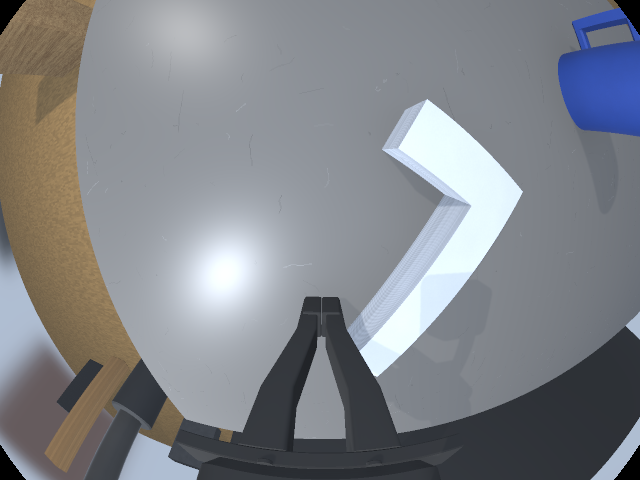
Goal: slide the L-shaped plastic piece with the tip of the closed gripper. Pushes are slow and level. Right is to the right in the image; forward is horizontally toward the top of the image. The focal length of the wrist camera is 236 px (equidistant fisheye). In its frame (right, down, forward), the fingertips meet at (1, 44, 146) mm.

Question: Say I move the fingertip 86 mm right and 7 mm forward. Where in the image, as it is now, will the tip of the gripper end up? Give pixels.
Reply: (447, 295)

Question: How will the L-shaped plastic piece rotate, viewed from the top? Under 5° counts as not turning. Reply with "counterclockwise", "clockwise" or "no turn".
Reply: counterclockwise

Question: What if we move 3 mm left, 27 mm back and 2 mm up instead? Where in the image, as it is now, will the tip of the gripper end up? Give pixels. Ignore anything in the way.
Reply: (317, 340)

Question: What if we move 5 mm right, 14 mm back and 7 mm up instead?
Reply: (329, 332)

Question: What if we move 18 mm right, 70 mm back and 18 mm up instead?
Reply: (345, 392)
